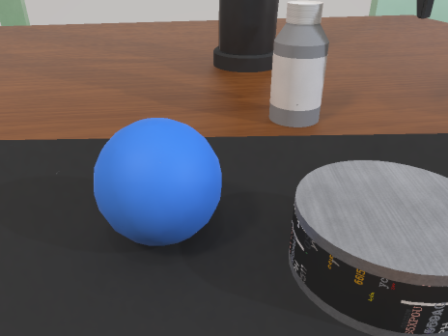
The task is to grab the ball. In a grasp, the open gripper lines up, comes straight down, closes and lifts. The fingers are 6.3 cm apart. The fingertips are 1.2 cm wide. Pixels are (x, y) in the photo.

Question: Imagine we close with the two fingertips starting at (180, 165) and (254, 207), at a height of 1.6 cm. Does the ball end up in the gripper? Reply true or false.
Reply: false
